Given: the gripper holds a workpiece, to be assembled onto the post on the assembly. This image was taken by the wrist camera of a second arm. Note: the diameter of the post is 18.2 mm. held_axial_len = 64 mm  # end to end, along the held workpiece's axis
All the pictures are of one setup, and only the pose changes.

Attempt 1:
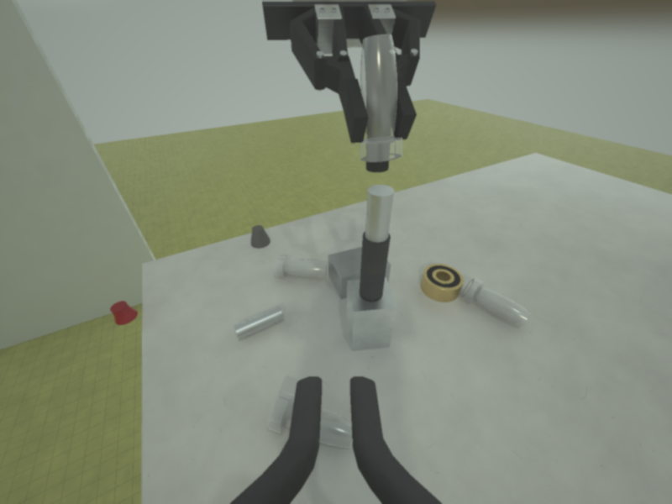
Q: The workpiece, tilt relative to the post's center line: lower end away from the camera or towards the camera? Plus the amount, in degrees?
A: Towards, 9 degrees
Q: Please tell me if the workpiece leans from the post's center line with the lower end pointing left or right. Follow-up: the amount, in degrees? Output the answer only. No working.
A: Right, 7 degrees
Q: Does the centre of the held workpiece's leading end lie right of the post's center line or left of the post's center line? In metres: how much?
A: Left, 0.002 m
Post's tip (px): (380, 190)

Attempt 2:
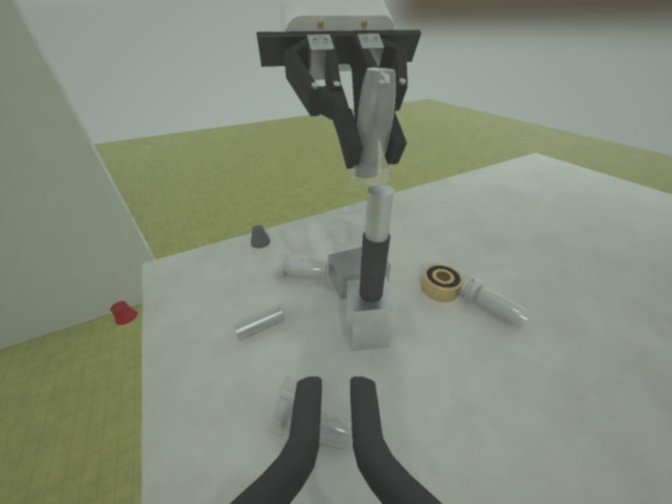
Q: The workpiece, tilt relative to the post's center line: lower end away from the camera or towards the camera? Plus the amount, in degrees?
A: 0 degrees
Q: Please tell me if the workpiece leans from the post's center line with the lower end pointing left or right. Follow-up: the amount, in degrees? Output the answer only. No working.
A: Left, 3 degrees
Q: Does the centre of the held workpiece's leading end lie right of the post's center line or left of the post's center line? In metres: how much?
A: Left, 0.009 m
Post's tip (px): (380, 190)

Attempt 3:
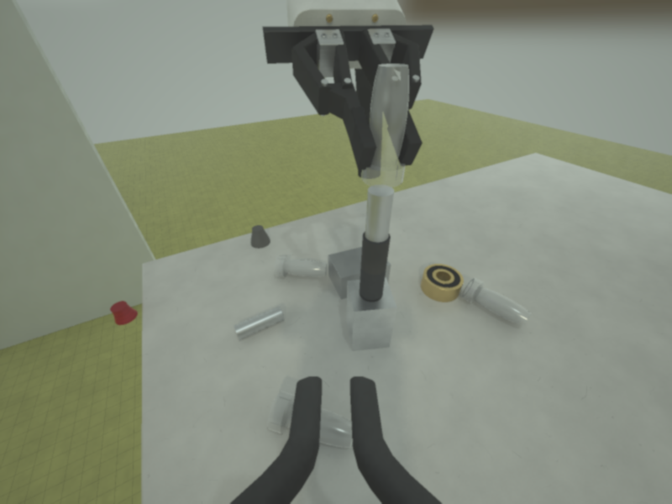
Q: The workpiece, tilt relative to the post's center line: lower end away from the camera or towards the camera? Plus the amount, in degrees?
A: 0 degrees
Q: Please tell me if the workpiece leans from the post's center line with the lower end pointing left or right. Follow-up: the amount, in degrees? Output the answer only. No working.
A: 0 degrees
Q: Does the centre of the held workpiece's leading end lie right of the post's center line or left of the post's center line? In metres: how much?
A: 0.000 m
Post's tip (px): (380, 190)

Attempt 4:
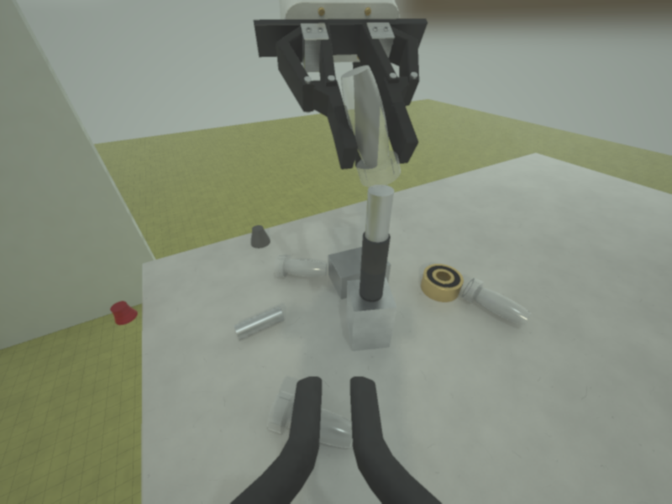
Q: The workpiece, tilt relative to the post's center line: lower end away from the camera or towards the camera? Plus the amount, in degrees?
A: Away, 7 degrees
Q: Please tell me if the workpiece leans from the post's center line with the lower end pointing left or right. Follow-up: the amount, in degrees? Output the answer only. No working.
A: Right, 17 degrees
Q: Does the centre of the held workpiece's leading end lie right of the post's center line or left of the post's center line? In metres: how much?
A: Left, 0.001 m
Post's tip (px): (380, 190)

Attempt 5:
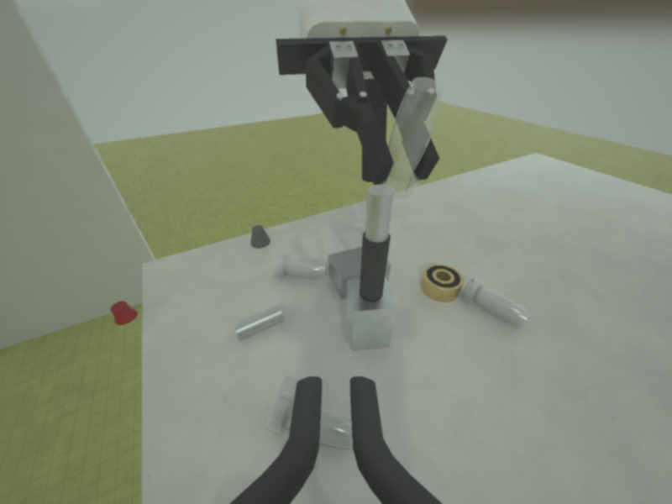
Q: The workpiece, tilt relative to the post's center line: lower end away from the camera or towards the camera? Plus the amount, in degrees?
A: Away, 15 degrees
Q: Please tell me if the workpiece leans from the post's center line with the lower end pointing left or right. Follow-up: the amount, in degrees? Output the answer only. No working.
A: Left, 9 degrees
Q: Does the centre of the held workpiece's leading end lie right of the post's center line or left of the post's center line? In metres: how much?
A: Right, 0.008 m
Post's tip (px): (380, 190)

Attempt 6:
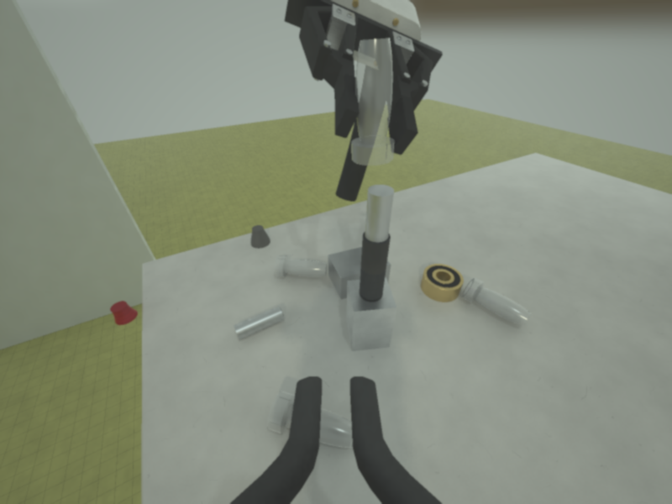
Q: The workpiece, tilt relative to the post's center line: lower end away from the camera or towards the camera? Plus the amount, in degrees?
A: Towards, 1 degree
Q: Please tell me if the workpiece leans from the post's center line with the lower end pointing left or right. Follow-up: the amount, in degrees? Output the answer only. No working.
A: Right, 3 degrees
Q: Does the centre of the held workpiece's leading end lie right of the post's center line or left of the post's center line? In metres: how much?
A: Left, 0.008 m
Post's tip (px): (380, 190)

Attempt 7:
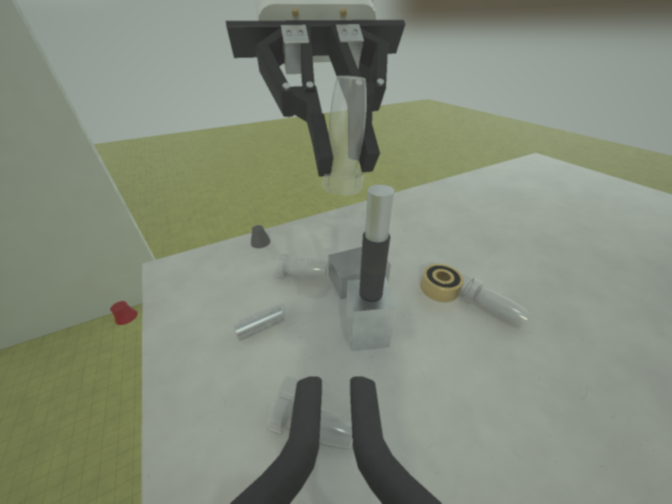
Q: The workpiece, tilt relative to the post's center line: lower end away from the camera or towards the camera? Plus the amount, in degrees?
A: Towards, 2 degrees
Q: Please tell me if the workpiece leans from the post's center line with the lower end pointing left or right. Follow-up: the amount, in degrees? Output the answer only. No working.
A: Left, 4 degrees
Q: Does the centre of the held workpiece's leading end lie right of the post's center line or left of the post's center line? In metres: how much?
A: Left, 0.027 m
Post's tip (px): (380, 190)

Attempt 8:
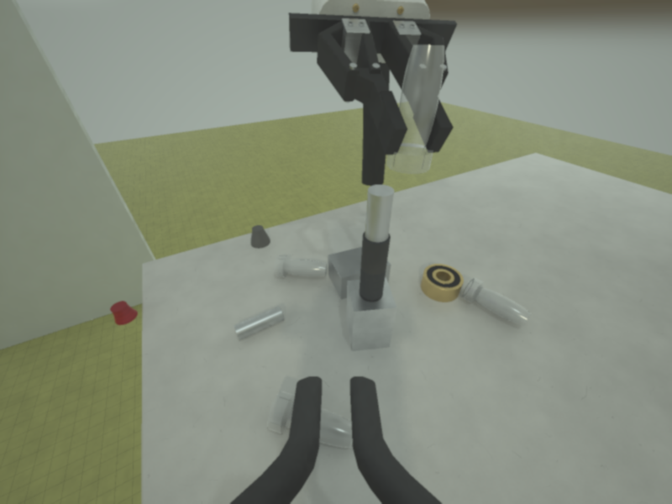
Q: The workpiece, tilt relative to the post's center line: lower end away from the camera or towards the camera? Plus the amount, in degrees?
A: Towards, 3 degrees
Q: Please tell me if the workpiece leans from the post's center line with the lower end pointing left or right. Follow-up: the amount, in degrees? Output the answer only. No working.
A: Left, 1 degree
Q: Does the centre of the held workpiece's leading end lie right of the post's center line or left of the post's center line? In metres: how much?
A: Right, 0.016 m
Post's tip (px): (380, 190)
